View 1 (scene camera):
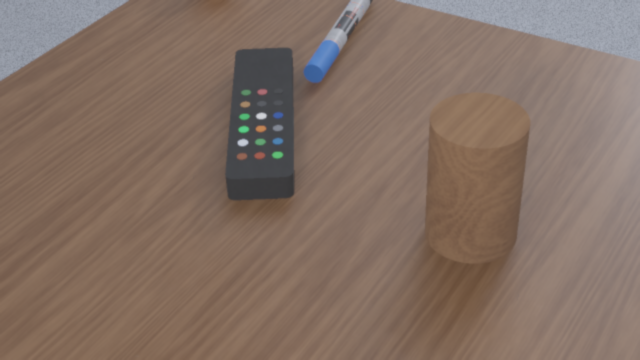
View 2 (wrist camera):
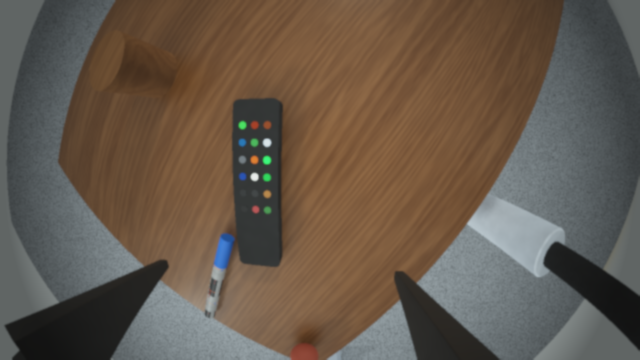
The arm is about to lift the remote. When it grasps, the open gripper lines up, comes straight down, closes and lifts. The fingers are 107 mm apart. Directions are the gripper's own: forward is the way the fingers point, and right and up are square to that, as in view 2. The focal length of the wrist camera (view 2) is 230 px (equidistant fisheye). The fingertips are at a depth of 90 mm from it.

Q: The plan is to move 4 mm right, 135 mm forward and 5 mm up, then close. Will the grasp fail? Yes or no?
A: Yes
